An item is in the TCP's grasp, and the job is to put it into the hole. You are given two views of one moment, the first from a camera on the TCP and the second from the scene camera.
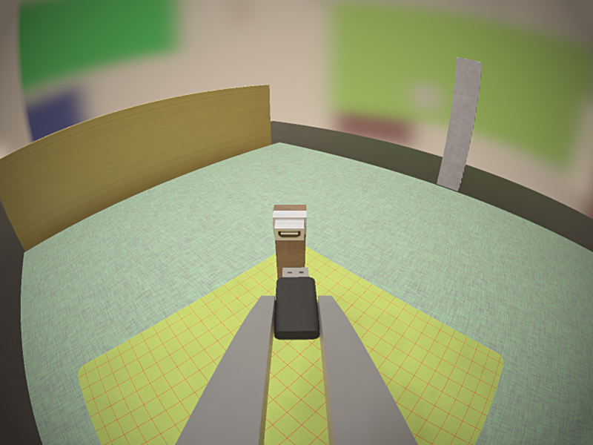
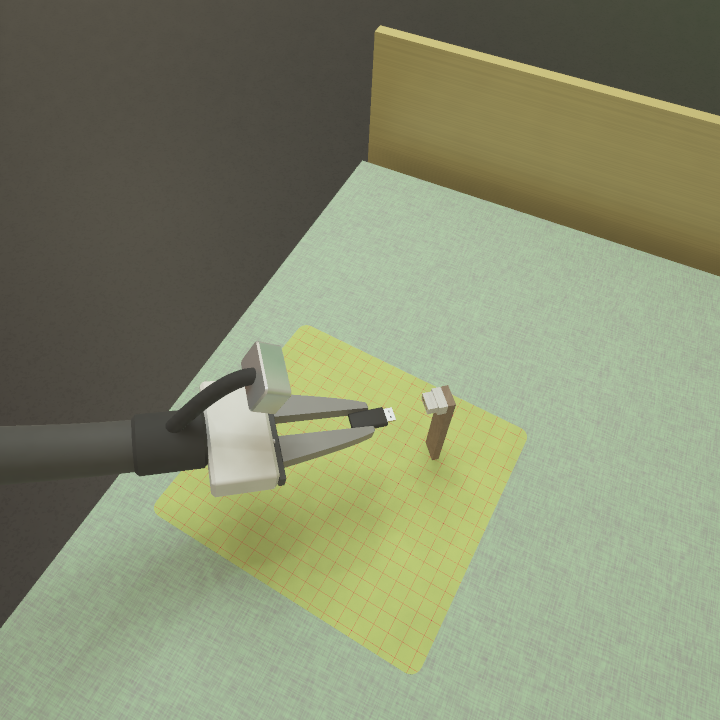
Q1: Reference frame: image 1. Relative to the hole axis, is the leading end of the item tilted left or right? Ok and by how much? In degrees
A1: Left, 0.9 deg

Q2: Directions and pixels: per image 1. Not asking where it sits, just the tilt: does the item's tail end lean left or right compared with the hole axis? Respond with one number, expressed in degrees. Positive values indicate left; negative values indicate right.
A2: -0.9

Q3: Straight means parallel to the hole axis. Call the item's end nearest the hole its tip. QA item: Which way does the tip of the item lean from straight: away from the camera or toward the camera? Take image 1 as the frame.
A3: The tip leans 2.6° away from the camera.

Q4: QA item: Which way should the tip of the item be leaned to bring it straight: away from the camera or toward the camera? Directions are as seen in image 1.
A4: The tip should be leaned 2.6° toward the camera.

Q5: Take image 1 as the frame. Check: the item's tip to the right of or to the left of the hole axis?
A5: Right

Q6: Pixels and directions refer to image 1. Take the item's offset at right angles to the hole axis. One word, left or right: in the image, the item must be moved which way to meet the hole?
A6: left

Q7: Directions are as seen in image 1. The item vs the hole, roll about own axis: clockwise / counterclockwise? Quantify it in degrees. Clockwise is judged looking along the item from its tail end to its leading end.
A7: 0.0 deg

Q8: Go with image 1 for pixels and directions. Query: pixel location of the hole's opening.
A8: [289, 234]

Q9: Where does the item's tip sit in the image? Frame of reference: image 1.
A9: [295, 270]

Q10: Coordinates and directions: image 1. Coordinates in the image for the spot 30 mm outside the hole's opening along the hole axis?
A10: [288, 265]

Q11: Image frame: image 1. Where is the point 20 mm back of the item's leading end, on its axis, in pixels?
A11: [296, 296]

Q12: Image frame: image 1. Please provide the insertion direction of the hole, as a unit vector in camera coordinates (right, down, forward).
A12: [0.00, -0.54, 0.84]

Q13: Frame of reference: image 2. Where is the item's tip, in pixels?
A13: [393, 414]

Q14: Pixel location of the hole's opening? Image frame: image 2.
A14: [424, 403]

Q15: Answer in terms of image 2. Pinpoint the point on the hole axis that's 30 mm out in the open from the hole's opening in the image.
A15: [395, 409]

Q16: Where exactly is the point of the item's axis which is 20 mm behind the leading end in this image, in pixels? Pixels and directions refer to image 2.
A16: [374, 418]

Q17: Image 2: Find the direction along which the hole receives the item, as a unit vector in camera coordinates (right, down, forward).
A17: [0.97, -0.18, 0.17]

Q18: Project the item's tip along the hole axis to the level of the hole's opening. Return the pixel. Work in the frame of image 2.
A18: [425, 407]

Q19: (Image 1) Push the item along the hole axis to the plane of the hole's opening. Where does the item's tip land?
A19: [295, 235]
